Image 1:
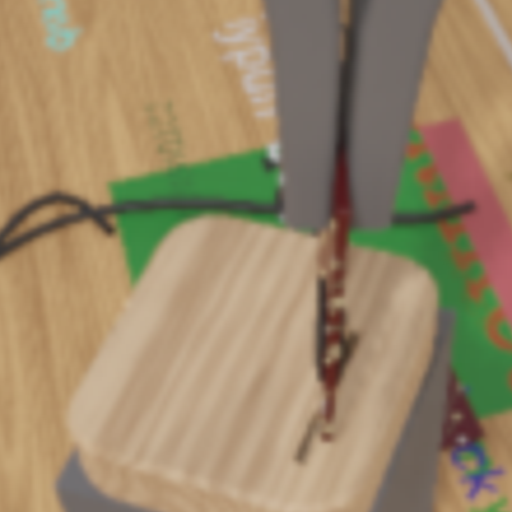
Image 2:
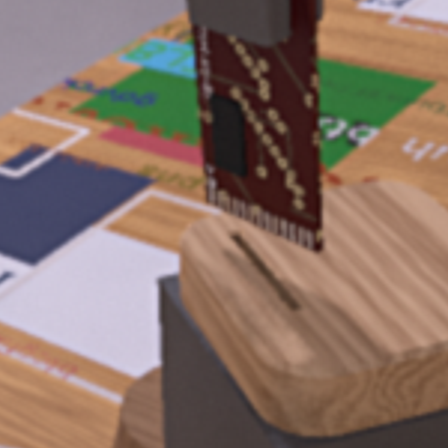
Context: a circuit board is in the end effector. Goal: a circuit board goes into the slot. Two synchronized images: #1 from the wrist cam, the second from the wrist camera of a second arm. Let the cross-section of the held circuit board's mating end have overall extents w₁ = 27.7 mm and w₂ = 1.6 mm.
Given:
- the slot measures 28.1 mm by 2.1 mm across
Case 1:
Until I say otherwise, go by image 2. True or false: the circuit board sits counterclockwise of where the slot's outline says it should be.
True.
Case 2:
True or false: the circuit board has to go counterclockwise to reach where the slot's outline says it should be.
False.
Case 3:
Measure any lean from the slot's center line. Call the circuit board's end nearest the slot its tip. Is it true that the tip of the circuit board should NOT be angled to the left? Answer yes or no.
no
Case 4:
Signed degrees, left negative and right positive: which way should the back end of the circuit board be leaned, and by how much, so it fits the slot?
+3°
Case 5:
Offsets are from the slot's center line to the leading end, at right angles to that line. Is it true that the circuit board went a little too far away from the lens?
Yes
